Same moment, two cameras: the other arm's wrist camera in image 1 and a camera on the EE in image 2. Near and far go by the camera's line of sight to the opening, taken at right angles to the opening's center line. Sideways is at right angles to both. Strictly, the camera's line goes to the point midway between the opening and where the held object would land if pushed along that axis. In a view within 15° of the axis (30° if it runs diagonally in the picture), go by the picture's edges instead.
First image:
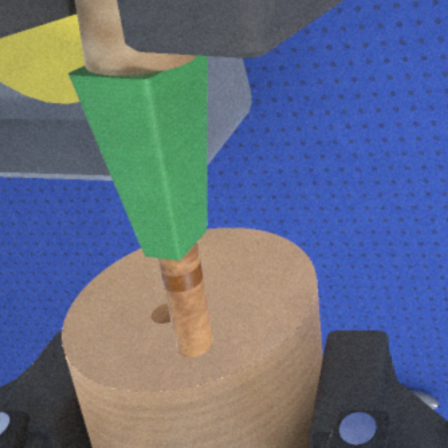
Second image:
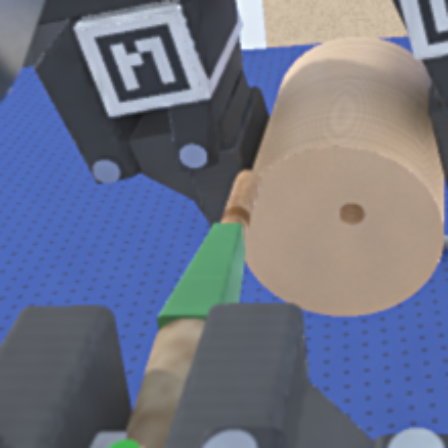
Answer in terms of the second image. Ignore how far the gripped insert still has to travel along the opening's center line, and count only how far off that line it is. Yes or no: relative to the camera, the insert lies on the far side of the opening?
No
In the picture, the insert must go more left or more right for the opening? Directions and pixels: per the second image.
More right
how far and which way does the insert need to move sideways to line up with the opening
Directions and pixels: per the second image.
15.8 mm right
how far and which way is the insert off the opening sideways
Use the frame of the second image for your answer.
15.8 mm left
